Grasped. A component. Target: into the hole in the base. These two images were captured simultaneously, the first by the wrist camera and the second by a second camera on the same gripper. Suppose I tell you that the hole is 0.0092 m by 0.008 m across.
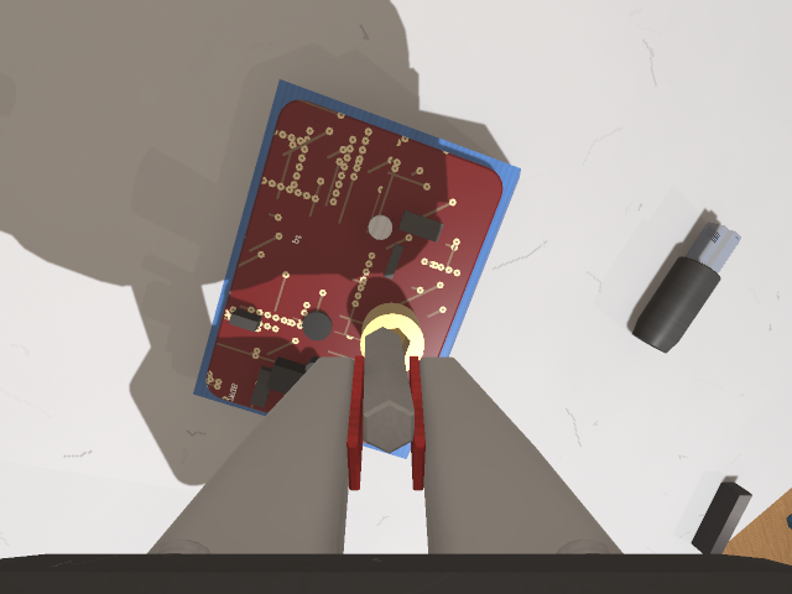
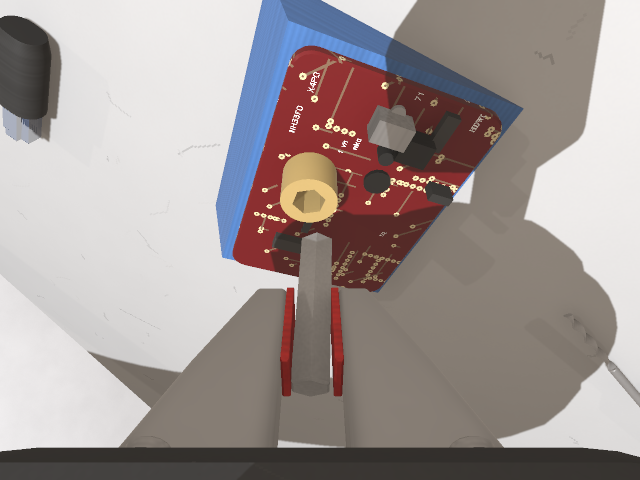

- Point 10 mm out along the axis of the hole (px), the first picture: (393, 358)
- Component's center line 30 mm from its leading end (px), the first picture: (387, 401)
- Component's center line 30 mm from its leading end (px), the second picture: (312, 345)
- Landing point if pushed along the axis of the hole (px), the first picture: (382, 330)
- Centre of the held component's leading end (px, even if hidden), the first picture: (382, 344)
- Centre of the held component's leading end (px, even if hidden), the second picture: (316, 242)
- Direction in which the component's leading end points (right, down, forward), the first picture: [-0.04, -0.25, 0.97]
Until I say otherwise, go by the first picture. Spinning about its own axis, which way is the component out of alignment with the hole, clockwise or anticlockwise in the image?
It's out anticlockwise.
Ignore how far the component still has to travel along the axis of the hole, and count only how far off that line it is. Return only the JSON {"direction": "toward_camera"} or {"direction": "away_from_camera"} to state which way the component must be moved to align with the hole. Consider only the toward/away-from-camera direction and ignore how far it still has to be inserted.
{"direction": "away_from_camera"}
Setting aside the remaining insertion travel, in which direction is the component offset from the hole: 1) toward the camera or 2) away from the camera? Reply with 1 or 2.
1
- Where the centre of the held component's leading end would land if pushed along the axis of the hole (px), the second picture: (317, 212)
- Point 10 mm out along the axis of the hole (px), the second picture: (307, 228)
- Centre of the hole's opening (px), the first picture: (392, 344)
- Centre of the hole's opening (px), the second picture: (308, 201)
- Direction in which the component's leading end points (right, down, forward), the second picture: [0.04, -0.75, 0.67]
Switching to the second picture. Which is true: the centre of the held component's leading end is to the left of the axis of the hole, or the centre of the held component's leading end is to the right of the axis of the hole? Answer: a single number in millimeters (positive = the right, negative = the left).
2.5
